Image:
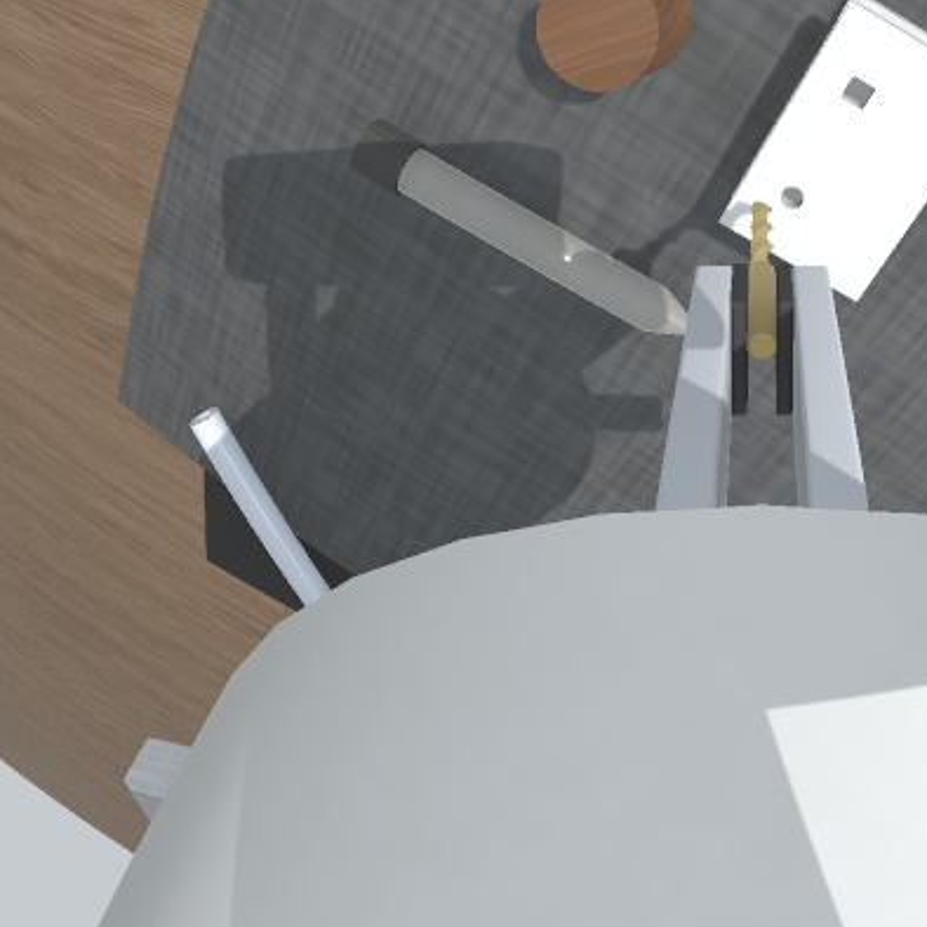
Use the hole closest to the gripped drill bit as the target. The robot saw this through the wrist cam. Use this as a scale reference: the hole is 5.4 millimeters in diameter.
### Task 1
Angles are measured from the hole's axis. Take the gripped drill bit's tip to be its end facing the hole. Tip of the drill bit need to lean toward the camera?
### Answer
Yes
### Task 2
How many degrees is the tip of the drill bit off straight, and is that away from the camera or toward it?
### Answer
5.3°, away from the camera
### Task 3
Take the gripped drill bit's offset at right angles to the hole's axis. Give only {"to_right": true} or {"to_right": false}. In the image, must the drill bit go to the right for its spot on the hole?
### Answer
{"to_right": true}
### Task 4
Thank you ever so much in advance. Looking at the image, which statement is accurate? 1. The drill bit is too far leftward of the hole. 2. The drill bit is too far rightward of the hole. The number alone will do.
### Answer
1
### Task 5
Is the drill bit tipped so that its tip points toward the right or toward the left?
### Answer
Its tip points toward the left.
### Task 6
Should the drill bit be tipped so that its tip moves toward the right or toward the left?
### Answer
Its tip should move toward the right.
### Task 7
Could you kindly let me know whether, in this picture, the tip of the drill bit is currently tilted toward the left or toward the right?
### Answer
The tip is tilted toward the left.
